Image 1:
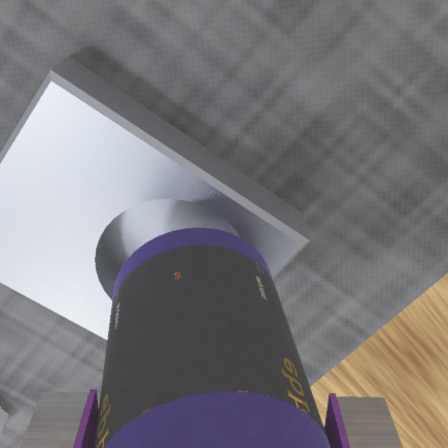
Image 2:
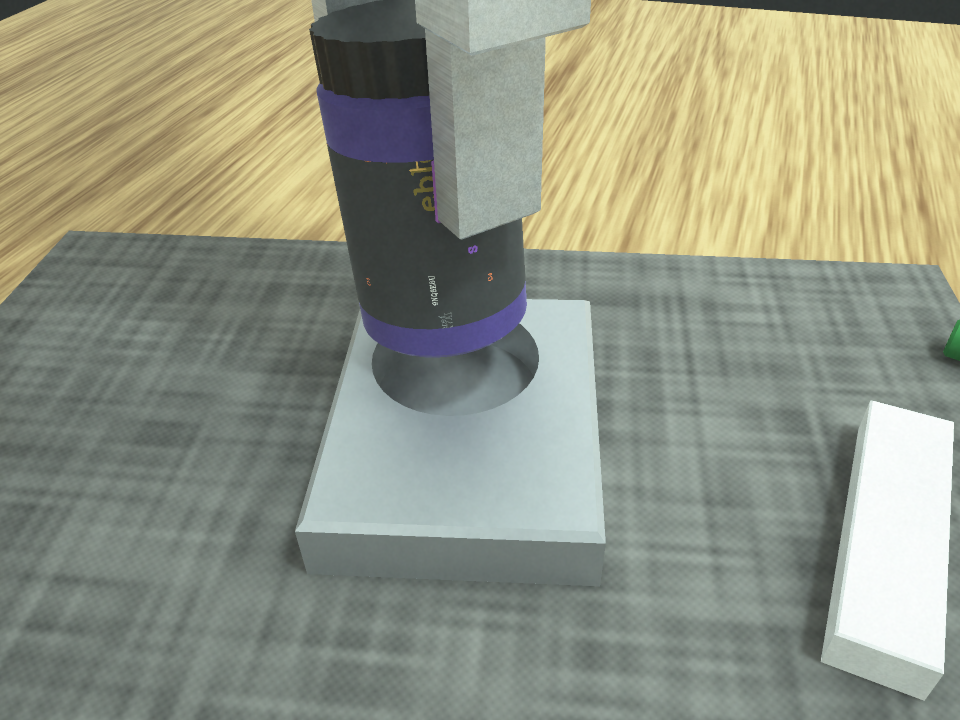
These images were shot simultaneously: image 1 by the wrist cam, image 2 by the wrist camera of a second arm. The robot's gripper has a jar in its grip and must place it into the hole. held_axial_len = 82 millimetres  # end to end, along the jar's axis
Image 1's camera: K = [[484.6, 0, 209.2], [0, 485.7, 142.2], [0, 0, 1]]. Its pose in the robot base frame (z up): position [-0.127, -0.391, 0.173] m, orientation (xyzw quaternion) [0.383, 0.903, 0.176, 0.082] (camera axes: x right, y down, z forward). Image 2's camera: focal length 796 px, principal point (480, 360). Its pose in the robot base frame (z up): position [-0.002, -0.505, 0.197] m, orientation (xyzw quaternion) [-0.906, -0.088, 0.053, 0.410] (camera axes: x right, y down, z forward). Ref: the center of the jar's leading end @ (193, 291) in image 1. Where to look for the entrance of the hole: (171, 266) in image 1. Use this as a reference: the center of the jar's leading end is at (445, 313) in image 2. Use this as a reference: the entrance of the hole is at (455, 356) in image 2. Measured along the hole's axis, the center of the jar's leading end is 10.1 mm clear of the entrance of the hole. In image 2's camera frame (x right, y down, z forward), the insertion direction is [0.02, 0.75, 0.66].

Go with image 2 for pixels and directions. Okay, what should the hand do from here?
Swing the jar's rear end 3 degrees right and 6 degrees to the near side, pivoting on its leading end. Shift the jar 2.1 mm right and 7.6 mm to the near side. Then guide it straight in.
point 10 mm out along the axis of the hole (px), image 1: (168, 286)
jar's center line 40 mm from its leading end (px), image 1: (206, 408)
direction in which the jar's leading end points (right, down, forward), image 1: [-0.10, -0.38, 0.92]
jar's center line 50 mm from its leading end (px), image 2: (424, 148)
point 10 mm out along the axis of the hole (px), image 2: (453, 330)
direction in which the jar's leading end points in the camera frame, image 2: [0.08, 0.81, 0.58]
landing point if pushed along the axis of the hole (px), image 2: (447, 340)
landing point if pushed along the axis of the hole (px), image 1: (195, 270)
